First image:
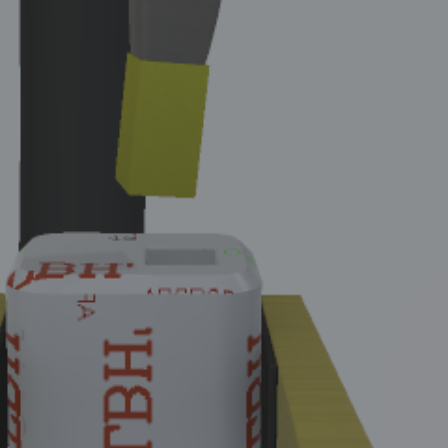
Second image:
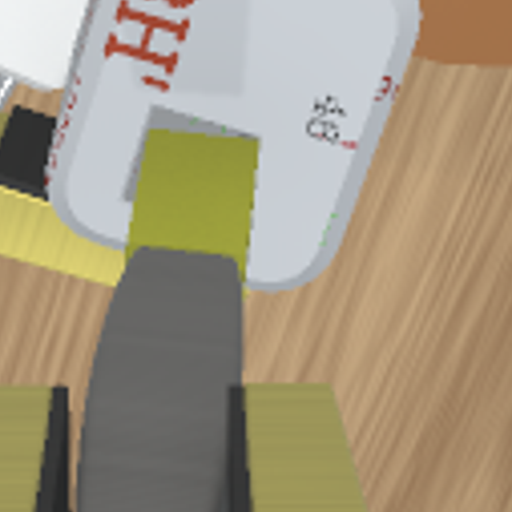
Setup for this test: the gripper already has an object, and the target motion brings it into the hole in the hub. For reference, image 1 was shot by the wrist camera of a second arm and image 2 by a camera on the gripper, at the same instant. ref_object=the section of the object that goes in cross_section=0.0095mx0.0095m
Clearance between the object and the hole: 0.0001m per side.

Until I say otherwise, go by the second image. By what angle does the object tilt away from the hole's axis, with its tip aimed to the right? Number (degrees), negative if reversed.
1.8
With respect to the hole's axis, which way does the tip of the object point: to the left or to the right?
Right
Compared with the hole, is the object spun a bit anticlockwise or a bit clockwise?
anticlockwise
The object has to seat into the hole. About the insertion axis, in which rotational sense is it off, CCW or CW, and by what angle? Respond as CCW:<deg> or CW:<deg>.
CCW:12.5
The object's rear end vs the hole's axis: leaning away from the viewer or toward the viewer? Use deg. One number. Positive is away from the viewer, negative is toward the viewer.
5.7
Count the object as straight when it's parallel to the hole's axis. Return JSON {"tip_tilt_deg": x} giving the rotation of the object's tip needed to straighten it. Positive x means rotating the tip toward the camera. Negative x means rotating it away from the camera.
{"tip_tilt_deg": -5.7}
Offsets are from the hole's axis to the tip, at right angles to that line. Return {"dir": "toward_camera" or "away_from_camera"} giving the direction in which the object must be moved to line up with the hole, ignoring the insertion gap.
{"dir": "away_from_camera"}
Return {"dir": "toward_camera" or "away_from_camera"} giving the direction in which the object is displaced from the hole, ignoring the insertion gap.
{"dir": "toward_camera"}
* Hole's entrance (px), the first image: [181, 255]
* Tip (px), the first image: [154, 189]
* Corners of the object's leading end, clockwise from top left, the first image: [116, 180], [177, 183], [193, 198], [128, 194]
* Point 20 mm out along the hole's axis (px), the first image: [181, 115]
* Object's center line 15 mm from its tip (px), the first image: [165, 84]
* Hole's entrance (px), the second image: [189, 170]
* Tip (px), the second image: [200, 179]
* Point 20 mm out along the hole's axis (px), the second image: [179, 273]
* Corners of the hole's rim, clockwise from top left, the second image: [153, 107], [258, 138], [225, 232], [122, 201]
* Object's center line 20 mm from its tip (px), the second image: [180, 309]
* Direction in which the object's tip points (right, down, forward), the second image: [0.10, -0.45, 0.89]
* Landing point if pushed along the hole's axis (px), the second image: [204, 133]
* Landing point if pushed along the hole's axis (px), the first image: [154, 254]
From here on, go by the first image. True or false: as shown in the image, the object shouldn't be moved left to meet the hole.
True
